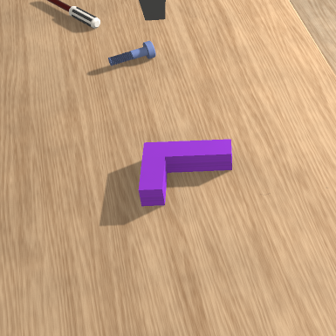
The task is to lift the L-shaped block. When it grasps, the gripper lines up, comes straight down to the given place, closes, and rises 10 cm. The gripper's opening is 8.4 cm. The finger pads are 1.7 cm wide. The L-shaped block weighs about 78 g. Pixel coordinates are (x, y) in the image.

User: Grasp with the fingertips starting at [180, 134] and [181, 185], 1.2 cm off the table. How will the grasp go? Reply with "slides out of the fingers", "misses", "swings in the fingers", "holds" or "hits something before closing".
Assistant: holds
